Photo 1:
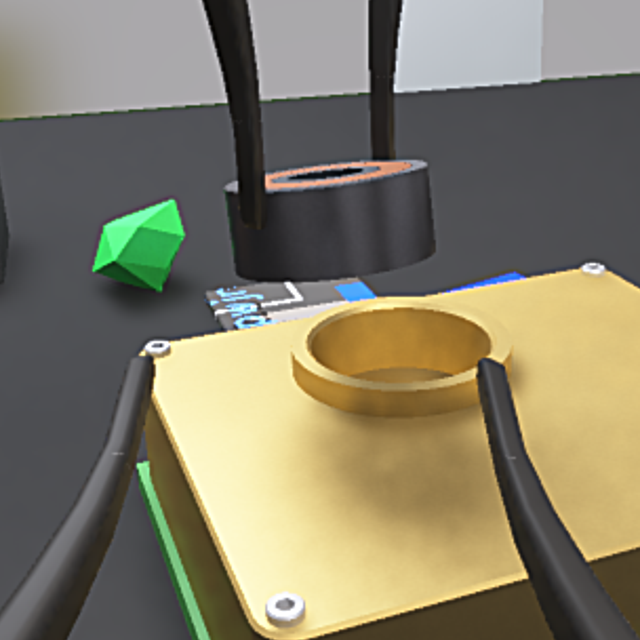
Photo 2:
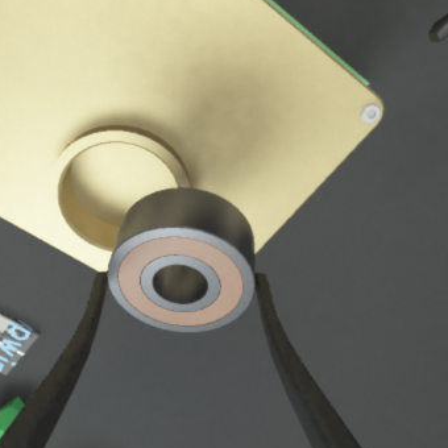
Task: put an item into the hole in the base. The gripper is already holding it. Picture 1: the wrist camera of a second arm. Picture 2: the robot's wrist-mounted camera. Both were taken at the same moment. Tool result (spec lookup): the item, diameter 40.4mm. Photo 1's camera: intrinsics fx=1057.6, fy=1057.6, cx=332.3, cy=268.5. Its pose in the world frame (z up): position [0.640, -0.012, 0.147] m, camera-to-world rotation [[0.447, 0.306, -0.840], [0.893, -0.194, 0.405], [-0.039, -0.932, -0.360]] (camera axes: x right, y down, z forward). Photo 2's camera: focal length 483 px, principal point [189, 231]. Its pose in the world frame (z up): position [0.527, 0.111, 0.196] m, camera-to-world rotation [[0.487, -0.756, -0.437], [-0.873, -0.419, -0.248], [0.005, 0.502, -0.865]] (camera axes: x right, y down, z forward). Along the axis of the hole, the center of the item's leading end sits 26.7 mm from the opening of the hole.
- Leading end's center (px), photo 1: [335, 259]
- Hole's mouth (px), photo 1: [400, 339]
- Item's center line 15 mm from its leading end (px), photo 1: [327, 185]
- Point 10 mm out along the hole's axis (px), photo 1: [400, 298]
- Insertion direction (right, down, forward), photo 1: [0.04, 0.93, 0.36]
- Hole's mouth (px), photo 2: [119, 200]
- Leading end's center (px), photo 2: [186, 243]
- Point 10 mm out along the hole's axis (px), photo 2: [116, 214]
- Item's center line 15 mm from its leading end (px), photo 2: [181, 279]
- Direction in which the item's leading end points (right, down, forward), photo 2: [0.10, -0.63, 0.77]
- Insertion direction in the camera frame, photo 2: [0.00, -0.50, 0.86]
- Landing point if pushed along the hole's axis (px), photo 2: [186, 203]
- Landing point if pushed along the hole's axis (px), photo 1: [340, 378]
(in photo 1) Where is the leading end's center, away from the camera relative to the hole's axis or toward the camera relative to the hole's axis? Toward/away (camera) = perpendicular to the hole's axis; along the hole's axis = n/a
Toward
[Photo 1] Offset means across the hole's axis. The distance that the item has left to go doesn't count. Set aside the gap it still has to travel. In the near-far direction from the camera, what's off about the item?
It's too near the camera.
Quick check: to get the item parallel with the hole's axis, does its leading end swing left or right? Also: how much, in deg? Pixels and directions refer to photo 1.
Left, 5 deg
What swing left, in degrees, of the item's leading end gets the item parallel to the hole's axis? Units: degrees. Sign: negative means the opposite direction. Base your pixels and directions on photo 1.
5
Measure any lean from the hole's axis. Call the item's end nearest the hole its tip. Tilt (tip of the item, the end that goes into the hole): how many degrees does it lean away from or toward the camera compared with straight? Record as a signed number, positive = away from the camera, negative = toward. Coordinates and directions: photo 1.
-10°
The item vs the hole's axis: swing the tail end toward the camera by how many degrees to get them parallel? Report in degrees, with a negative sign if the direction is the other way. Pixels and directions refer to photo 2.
10
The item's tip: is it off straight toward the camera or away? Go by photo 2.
Toward, by 10°.
